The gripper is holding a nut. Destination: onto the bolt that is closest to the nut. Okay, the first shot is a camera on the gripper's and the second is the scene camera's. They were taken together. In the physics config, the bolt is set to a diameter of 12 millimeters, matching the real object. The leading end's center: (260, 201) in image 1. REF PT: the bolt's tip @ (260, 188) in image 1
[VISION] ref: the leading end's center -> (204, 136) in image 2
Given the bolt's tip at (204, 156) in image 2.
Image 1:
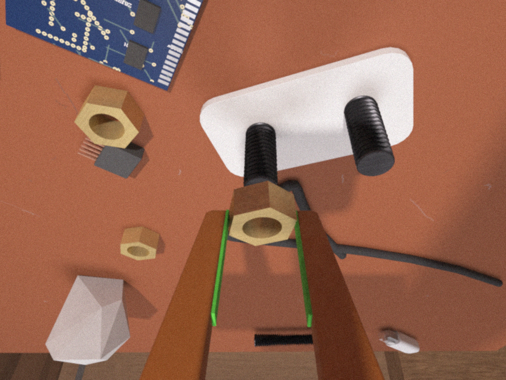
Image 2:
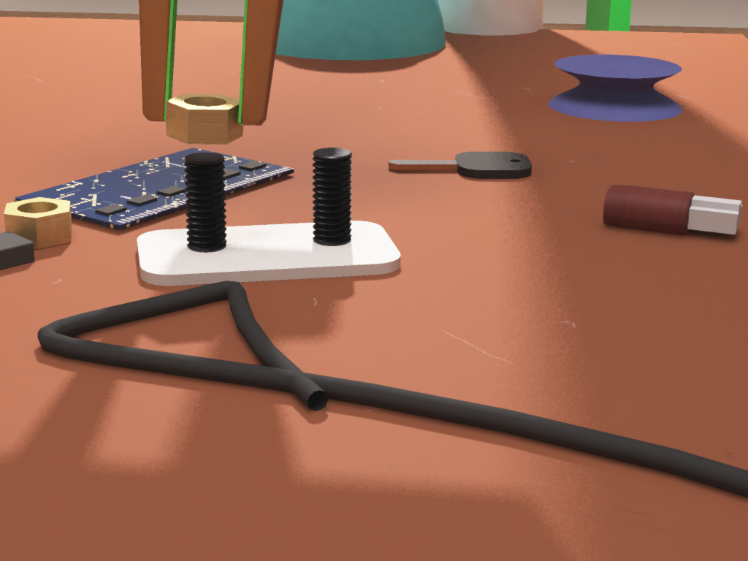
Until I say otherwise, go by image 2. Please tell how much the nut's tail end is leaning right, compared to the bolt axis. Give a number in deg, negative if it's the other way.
3
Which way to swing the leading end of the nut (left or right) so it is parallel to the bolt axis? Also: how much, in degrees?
right, 3°
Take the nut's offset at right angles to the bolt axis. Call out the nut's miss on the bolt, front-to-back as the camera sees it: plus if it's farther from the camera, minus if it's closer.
+0.8 mm
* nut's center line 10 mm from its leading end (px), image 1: (262, 227)
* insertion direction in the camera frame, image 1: [0.01, -0.78, 0.62]
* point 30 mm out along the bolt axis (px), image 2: (201, 53)
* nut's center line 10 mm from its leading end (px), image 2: (205, 102)
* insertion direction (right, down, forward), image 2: [-0.01, 0.94, 0.34]
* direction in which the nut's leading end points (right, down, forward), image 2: [-0.06, 0.94, 0.35]
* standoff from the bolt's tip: 6.0 mm
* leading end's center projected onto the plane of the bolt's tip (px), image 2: (205, 156)
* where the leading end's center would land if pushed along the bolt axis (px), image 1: (260, 187)
